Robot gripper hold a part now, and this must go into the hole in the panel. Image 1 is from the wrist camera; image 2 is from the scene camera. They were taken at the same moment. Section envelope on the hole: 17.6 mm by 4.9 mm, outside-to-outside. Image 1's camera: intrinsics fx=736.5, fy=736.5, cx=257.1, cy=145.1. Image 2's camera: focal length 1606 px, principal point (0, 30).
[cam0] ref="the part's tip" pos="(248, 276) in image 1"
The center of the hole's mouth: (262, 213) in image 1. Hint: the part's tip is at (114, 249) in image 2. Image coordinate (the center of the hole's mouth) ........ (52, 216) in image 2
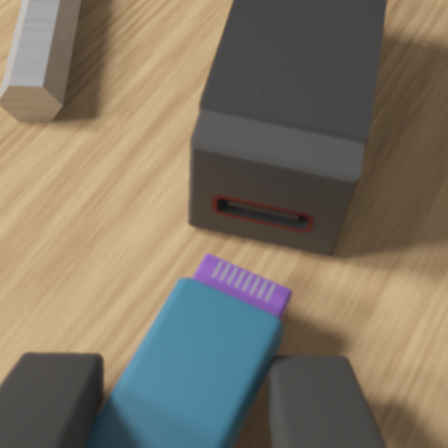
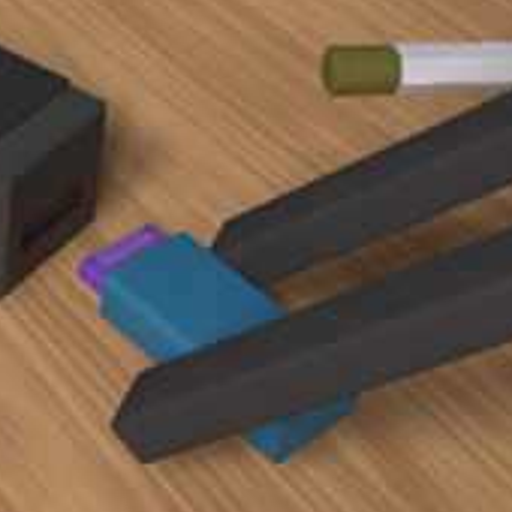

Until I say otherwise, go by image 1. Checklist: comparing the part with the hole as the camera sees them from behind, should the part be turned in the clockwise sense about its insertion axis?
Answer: Yes
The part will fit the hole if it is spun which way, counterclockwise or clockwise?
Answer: clockwise
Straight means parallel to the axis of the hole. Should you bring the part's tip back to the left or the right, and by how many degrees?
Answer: The left, 13°
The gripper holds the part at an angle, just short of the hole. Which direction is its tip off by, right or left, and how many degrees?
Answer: Right, 13 degrees
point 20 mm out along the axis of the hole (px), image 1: (239, 310)
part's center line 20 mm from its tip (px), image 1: (196, 375)
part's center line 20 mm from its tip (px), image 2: (195, 315)
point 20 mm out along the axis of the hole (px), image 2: (146, 266)
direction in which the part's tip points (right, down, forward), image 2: [-0.63, -0.46, 0.63]
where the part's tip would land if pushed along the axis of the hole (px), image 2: (53, 216)
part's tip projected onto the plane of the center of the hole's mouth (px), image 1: (262, 214)
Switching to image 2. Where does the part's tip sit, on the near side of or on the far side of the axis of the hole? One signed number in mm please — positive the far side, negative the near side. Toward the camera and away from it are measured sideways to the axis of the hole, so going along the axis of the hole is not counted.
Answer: 0
